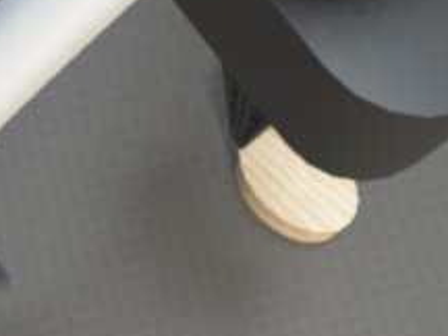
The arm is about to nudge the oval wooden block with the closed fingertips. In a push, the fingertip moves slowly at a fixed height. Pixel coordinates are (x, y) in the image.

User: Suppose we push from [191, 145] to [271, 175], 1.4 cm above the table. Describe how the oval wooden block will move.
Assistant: It slides along with almost no turn.
